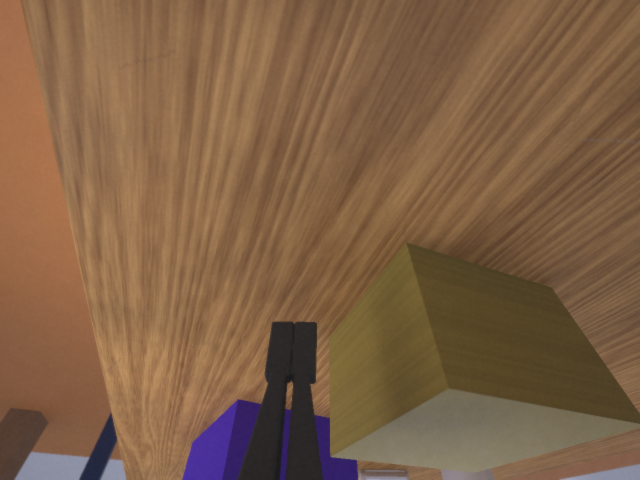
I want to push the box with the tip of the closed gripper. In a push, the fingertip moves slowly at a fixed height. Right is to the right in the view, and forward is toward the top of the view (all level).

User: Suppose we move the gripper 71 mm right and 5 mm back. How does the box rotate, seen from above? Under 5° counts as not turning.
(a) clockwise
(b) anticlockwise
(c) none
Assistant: a

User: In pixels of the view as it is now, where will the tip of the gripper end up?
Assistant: [462, 334]
